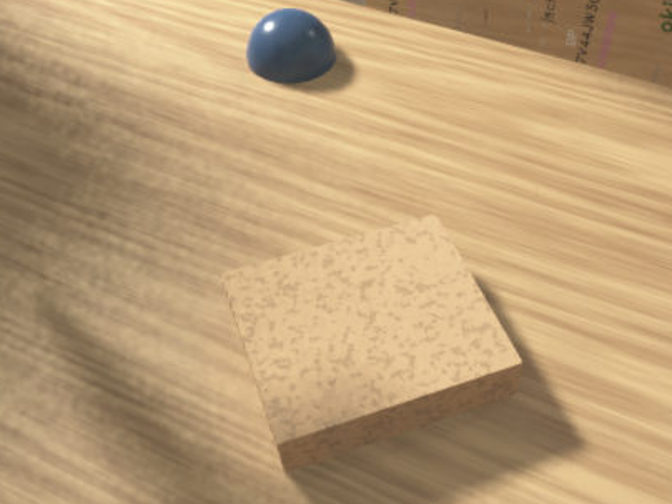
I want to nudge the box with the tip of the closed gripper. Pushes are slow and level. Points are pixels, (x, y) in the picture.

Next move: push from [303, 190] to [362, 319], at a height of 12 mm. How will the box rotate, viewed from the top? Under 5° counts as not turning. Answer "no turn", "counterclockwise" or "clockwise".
no turn
